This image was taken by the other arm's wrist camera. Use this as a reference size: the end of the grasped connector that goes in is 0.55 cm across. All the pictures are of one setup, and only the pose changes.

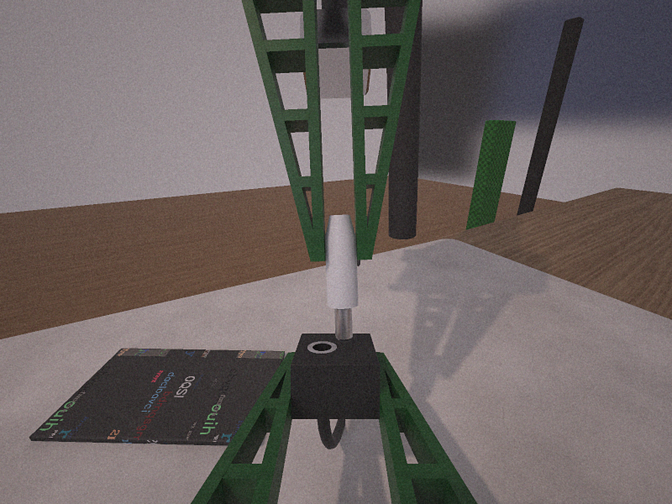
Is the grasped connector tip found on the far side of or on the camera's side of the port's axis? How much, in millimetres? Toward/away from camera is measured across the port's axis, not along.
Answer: camera's side, 2.1 mm
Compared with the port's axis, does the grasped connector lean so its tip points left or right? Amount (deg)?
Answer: right, 2°
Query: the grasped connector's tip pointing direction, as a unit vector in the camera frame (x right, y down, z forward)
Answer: [0.04, 1.00, 0.06]

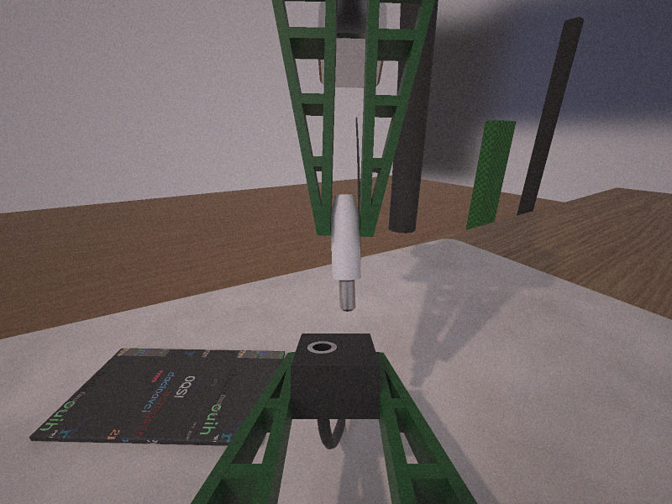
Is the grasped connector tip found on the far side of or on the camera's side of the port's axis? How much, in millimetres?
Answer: far side, 5.7 mm
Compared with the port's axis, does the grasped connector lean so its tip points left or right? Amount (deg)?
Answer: right, 2°
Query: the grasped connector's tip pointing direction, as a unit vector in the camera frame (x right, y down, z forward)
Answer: [0.03, 1.00, 0.04]

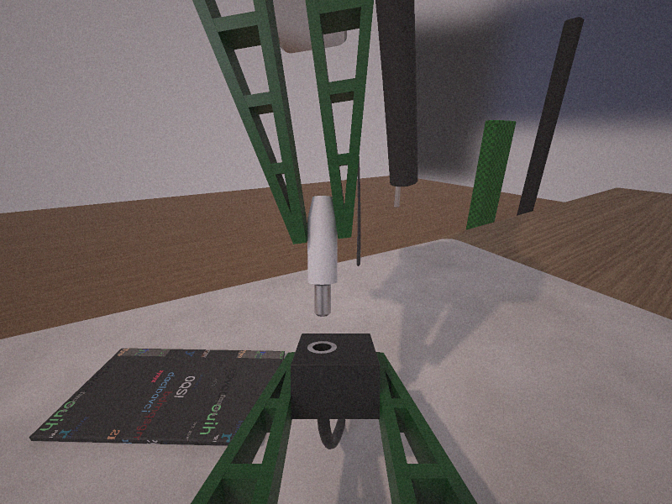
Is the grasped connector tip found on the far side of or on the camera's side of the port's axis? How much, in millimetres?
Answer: far side, 2.8 mm
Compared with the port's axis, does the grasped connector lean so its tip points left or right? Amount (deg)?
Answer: 0°
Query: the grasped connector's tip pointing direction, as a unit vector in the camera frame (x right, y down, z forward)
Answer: [0.00, 1.00, 0.04]

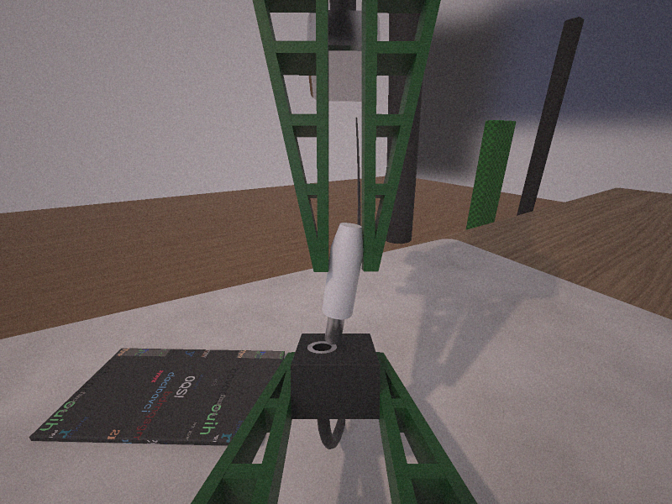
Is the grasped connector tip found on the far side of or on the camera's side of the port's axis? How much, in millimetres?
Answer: far side, 0.5 mm
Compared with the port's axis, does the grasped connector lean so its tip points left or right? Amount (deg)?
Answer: left, 8°
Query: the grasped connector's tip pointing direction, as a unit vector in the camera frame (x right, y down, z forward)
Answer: [-0.14, 0.95, 0.27]

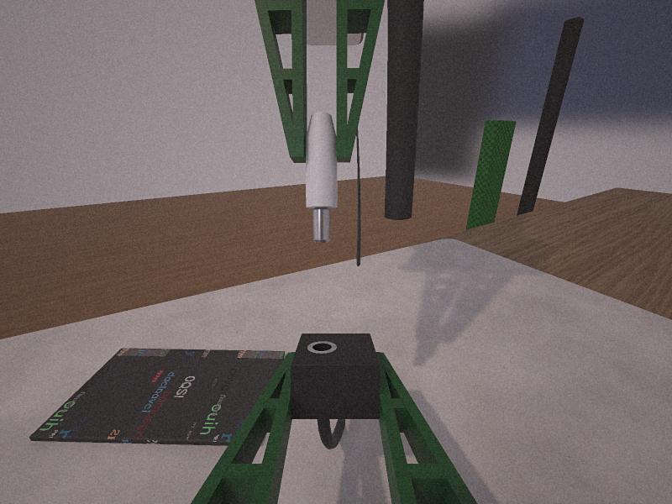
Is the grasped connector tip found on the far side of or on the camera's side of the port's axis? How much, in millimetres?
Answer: 0.0 mm
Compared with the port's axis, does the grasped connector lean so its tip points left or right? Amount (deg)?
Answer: 0°
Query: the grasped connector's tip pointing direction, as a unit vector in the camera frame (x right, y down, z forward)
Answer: [0.00, 1.00, 0.06]

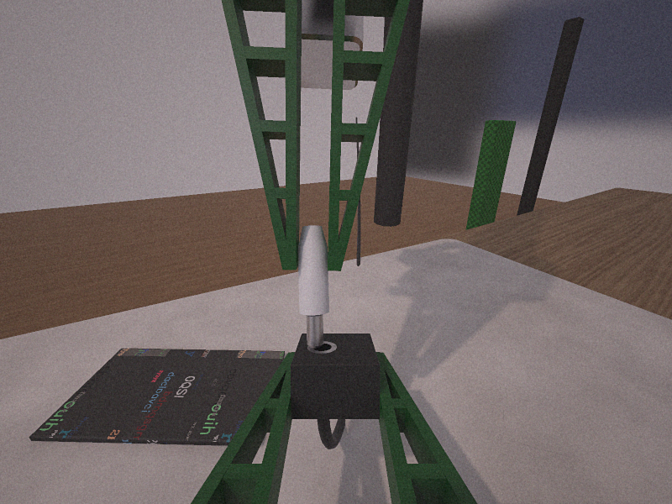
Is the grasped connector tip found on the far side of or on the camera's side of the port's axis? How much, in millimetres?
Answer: far side, 0.2 mm
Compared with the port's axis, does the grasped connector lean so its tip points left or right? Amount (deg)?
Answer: right, 1°
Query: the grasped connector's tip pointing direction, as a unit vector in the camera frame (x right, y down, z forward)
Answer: [0.03, 1.00, -0.03]

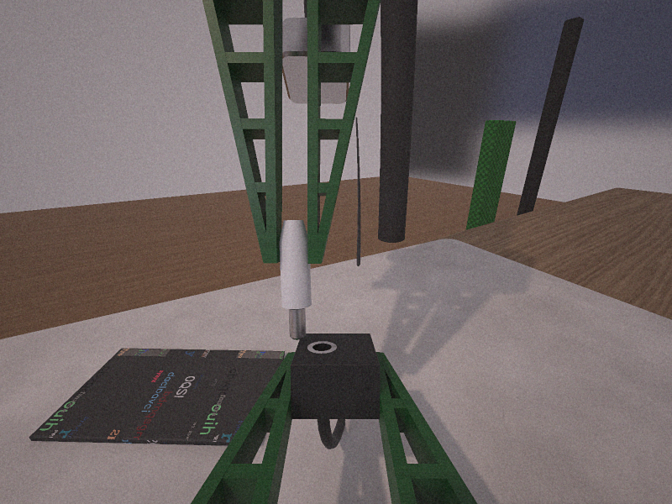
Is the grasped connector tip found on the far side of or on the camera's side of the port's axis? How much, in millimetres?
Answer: far side, 3.3 mm
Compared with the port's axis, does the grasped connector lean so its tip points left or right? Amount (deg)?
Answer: right, 2°
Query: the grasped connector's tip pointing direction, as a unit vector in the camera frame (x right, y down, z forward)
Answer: [0.03, 1.00, 0.06]

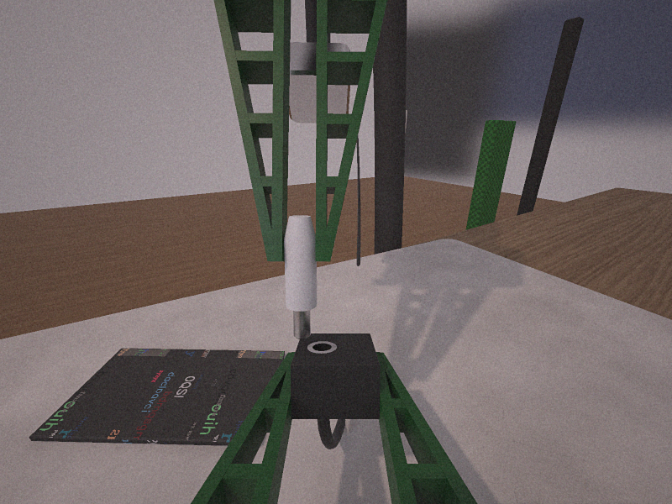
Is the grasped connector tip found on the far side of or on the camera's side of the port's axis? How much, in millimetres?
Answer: far side, 0.7 mm
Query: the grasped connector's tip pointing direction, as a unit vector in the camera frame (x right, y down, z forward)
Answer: [-0.01, 0.98, 0.20]
